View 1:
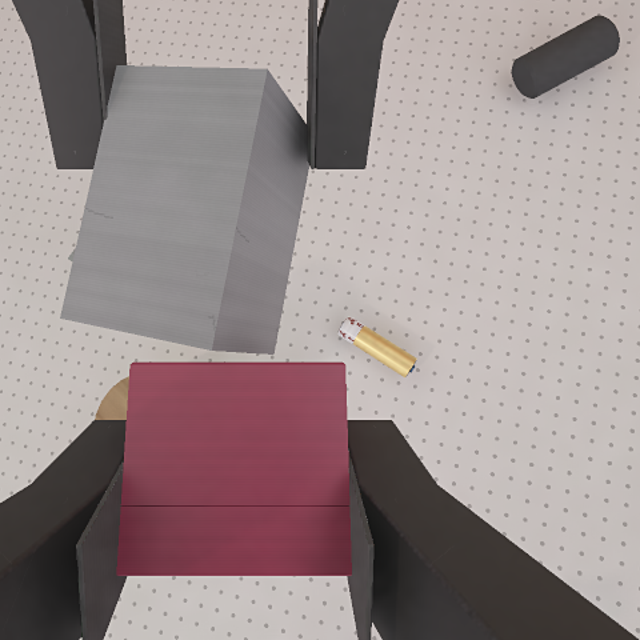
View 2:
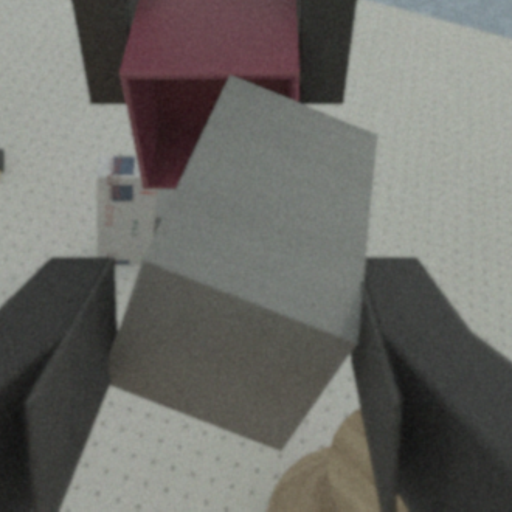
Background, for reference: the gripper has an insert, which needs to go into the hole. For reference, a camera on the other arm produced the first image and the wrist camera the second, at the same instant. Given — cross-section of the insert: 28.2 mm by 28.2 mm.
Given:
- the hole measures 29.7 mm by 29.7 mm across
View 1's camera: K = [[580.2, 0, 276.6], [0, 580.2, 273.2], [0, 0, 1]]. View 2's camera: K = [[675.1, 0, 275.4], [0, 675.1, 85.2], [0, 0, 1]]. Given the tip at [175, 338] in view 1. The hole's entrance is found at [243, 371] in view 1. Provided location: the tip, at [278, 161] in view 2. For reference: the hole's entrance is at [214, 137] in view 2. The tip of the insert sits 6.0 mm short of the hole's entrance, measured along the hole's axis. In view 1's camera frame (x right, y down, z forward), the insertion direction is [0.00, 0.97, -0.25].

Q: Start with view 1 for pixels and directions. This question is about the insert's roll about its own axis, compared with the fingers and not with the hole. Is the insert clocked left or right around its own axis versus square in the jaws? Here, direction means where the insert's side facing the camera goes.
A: Left
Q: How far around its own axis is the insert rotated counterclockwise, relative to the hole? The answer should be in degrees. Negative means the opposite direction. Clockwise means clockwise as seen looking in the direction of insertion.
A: -18
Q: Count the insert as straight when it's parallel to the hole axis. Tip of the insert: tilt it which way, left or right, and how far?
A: 10° to the right
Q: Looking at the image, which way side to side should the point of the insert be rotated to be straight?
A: Right
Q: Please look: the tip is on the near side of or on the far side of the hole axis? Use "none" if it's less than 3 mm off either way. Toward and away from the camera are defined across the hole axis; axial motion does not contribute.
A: none
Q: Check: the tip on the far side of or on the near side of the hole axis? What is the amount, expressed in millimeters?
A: Far side, 1.8 mm
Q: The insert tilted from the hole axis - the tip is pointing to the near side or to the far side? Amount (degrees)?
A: Far side, 10°
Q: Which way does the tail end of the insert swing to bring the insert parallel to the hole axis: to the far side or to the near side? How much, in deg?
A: Far side, 10°
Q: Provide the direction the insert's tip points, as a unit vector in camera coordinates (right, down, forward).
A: [-0.19, 0.98, -0.09]
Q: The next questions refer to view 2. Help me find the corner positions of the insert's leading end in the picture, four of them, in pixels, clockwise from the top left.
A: [230, 75], [377, 134], [320, 237], [189, 185]
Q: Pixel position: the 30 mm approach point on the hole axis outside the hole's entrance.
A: [202, 269]
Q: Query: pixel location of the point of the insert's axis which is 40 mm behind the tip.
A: [226, 337]
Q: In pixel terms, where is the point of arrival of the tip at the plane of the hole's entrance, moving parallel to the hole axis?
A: [278, 138]
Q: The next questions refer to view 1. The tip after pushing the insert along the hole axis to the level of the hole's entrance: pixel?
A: [174, 371]
